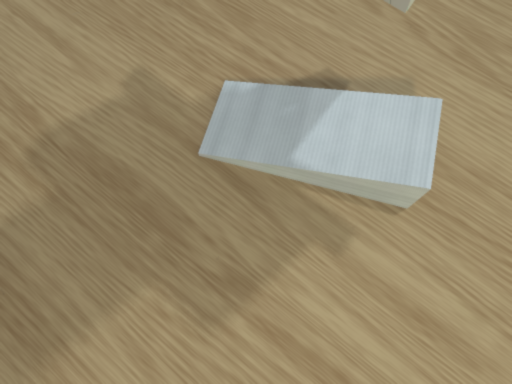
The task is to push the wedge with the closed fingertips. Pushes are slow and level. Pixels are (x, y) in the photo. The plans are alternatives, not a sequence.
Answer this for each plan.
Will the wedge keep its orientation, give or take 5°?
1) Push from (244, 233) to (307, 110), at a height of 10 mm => No.
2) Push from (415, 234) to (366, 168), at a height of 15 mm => No.
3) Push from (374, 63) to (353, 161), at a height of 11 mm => No.
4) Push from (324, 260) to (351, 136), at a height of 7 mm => No.
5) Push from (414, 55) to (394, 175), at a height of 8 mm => No.
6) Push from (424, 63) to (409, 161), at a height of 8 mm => No.
